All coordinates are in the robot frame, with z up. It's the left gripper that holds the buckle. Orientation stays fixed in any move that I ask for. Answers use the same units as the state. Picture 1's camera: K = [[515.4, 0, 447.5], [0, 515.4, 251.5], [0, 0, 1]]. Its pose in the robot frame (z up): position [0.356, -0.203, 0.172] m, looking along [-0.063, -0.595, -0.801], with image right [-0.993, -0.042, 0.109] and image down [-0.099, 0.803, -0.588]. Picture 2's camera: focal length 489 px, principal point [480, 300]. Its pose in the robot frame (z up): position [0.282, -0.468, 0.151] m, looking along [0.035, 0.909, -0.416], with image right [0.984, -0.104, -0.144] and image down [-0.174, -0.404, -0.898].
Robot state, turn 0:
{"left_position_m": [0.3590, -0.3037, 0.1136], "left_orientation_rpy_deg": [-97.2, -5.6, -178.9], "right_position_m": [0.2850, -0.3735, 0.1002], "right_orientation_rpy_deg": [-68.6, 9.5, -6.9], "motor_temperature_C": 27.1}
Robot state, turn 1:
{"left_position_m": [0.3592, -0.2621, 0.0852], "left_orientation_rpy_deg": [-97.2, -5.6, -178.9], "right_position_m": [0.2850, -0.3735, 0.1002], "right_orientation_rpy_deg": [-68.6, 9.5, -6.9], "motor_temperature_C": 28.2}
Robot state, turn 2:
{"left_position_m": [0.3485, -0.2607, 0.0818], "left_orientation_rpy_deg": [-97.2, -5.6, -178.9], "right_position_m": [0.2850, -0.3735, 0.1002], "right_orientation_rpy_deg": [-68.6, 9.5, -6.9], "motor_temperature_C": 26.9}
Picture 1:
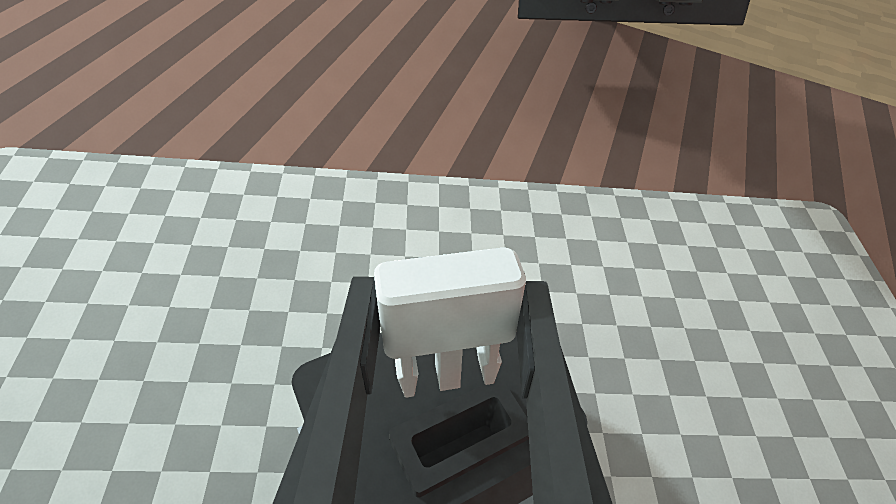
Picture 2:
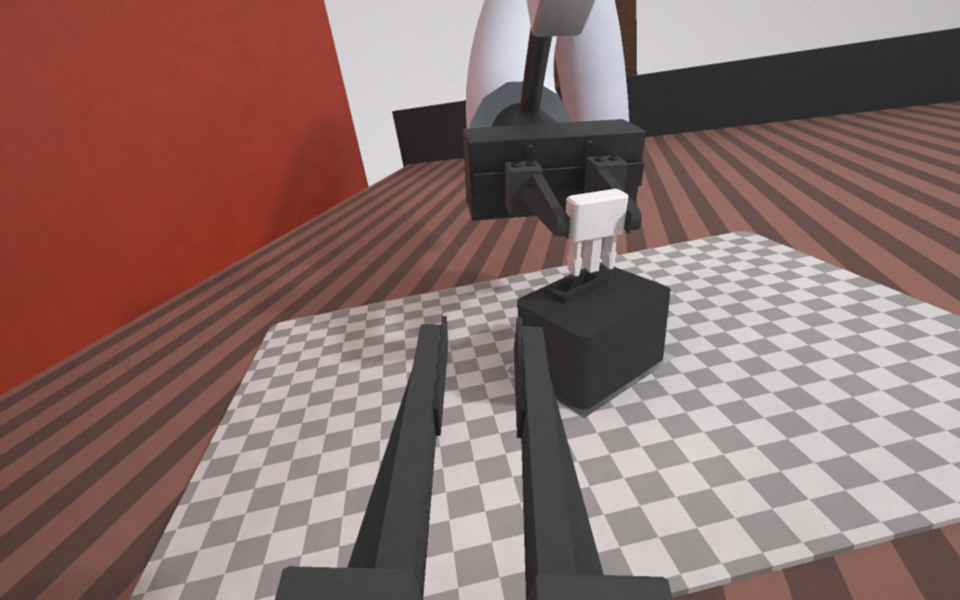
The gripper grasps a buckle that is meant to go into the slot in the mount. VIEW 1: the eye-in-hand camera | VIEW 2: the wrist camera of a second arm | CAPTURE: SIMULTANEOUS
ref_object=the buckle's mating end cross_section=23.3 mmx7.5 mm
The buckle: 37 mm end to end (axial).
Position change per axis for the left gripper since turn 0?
[-0.0105, 0.0430, -0.0318]

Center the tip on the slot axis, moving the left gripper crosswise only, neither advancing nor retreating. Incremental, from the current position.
[-0.0046, 0.0085, 0.0009]
